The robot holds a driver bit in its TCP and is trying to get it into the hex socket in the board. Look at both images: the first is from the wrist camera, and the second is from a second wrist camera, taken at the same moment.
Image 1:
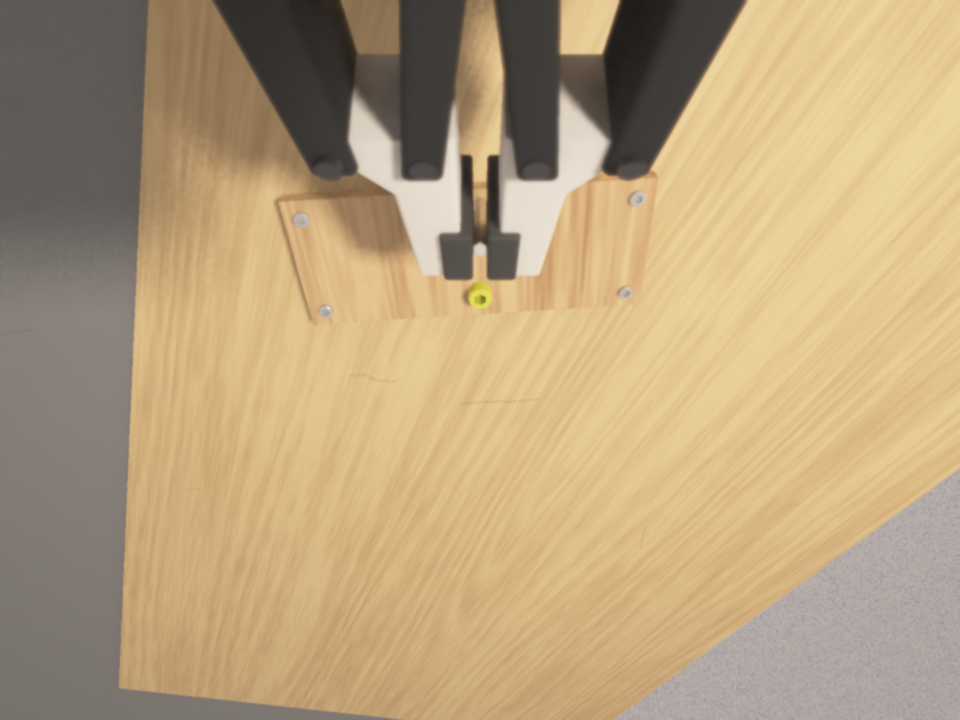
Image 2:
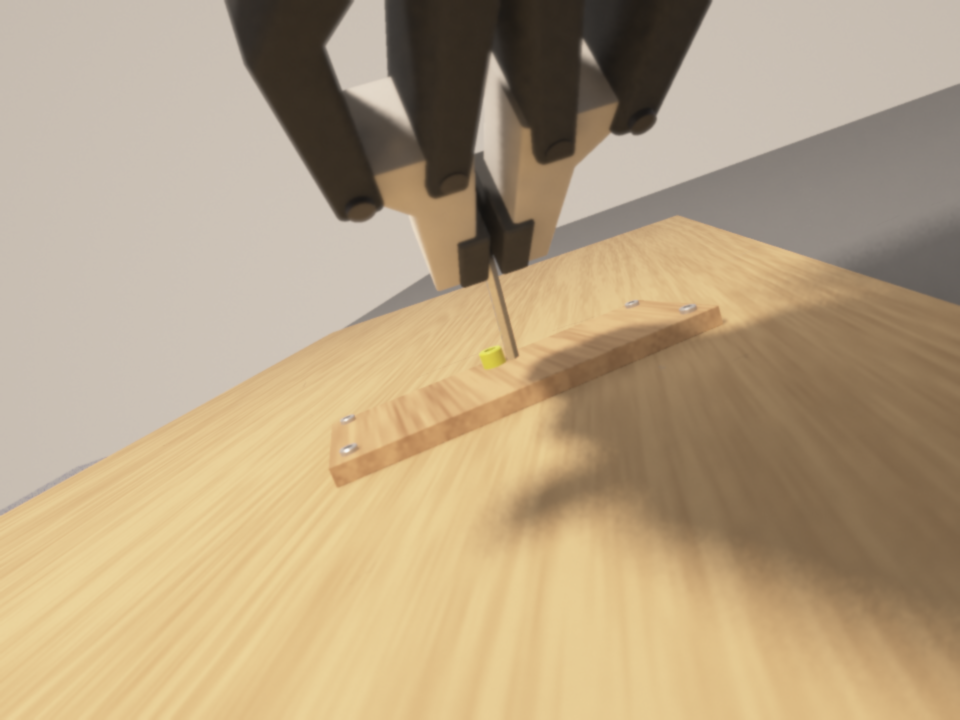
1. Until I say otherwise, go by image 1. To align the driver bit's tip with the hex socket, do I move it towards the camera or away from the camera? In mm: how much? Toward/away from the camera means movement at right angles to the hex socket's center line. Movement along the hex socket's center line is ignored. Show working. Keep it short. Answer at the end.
Image 1: tip at x=480, y=202, hex socket at x=480, y=299
Image 2: tip at x=513, y=357, hex socket at x=489, y=349
Let g be the gap along the axis, d the offset away from image 1's camera, and s the offset to the right in image 1
s ≈ 1.9 mm
In image 1 it looks -26.3 mm out along the axis: 0.56 g + 0.83 d - 0.01 s = -26.3
In image 2 it looks -3.7 mm out along the axis: 0.98 g + 0.19 d - 0.04 s = -3.7
Solving: g = 2.8 mm, d = -33.6 mm
Answer: away, 33.6 mm
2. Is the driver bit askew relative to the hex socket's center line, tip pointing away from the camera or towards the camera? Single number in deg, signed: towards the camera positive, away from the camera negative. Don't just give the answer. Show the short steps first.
Tip at x=480, y=202
30 mm back along its center line: x=480, y=230
If it were straight, that would be at x=484, y=258
The difference has a component of 25.9 px towards the camera
At about 3.89 px/mm, that's 25.9 / 3.89 = 6.7 mm
Its rear end leans asin(6.7 / 30) = 13° that way, so its tip points away from the camera
Answer: -13
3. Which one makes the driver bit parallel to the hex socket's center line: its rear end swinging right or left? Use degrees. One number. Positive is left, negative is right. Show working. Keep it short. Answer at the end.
Tip at x=480, y=202
30 mm back along its center line: x=480, y=230
If it were straight, that would be at x=484, y=258
The difference has a component of 2.7 px left
At about 4.35 px/mm, that's 2.7 / 4.35 = 0.6 mm
Its rear end leans asin(0.6 / 30) = 1° that way, so its tip points right
Answer: -1
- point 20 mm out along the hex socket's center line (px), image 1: x=482, y=338
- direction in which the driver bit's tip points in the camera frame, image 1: [0.00, -0.45, 0.89]
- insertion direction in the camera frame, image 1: [-0.04, -0.64, 0.77]
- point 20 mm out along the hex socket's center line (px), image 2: x=467, y=287
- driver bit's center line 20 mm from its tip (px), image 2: x=493, y=281
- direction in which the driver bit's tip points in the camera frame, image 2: [0.26, 0.88, 0.41]
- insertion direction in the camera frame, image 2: [0.34, 0.92, 0.20]
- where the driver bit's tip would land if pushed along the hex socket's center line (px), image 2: x=516, y=367
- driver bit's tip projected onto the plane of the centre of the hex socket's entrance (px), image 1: x=479, y=198
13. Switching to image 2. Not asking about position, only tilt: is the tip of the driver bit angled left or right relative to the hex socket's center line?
left
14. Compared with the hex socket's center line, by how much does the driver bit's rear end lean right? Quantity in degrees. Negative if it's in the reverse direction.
4
